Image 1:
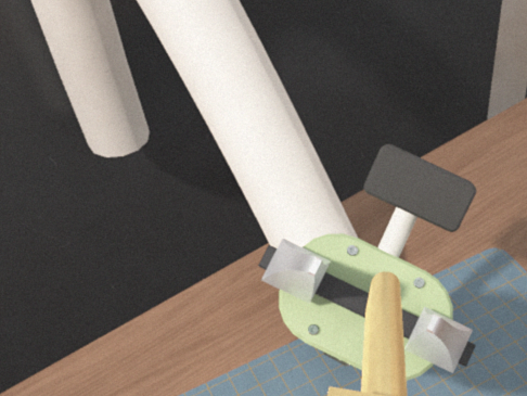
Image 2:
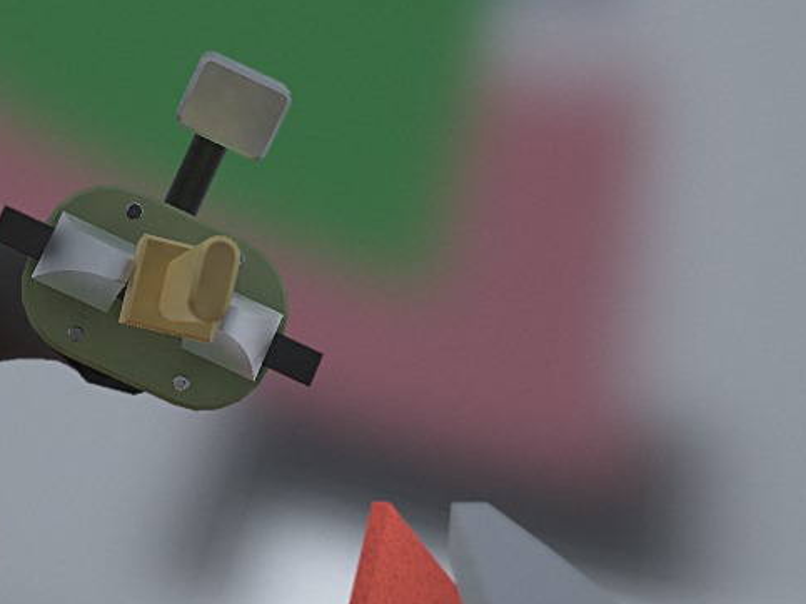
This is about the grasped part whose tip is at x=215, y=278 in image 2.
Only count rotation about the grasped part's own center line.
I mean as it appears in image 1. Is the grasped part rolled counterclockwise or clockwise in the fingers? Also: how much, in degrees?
11° clockwise
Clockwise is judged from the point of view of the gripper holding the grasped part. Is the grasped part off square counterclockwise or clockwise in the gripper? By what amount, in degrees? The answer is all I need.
11° clockwise
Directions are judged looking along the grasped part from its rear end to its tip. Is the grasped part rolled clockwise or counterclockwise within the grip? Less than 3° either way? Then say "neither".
clockwise
